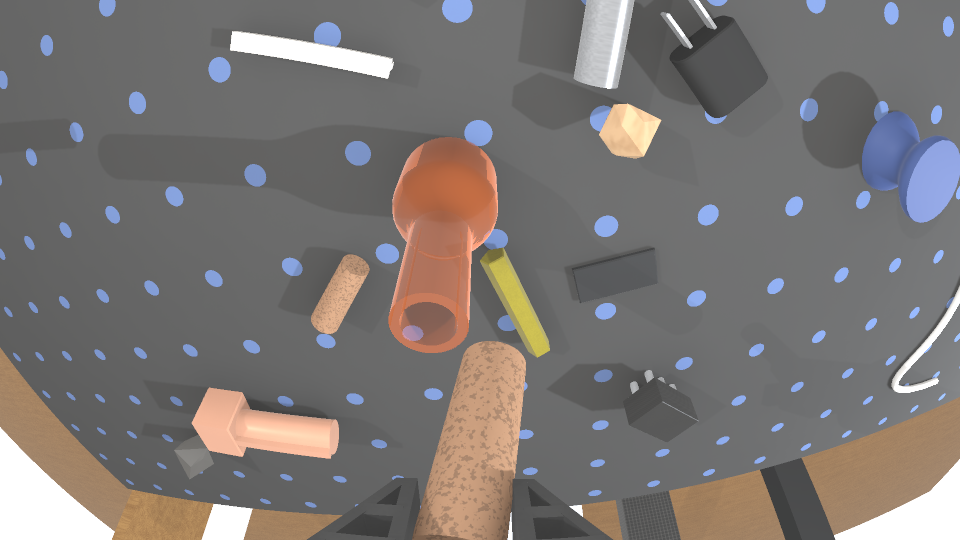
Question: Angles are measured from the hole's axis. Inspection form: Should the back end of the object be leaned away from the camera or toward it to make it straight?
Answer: The back end should be leaned 3° toward the camera.
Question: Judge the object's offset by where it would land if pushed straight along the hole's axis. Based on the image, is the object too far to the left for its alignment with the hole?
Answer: No
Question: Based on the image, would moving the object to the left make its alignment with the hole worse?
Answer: No
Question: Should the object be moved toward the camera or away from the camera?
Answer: away from the camera
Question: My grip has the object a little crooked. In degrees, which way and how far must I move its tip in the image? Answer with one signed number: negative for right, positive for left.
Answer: 9°
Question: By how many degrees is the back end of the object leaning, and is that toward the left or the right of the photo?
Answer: 9°, toward the left.
